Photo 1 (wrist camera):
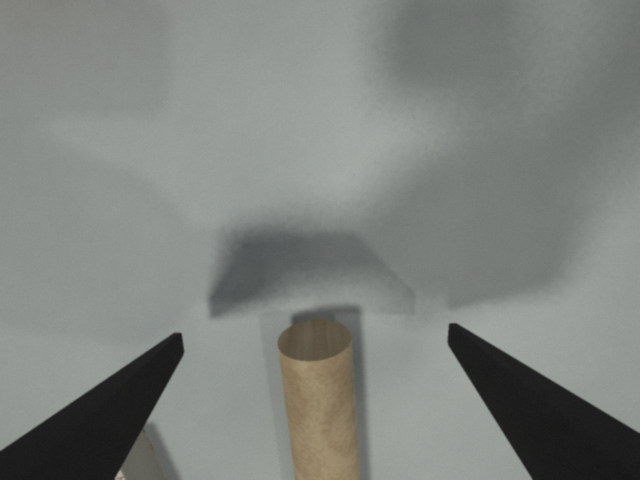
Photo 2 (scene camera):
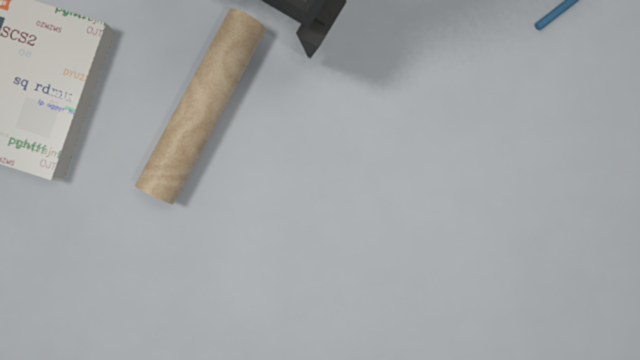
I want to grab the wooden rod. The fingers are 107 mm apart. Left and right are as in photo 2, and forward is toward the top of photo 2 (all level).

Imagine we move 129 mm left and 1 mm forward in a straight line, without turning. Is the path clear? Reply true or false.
false
